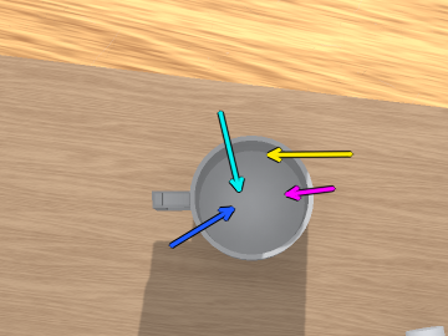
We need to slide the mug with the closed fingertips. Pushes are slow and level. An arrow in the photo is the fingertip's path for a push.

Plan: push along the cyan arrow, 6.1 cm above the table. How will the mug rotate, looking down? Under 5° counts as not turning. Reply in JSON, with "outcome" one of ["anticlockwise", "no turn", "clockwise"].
{"outcome": "no turn"}
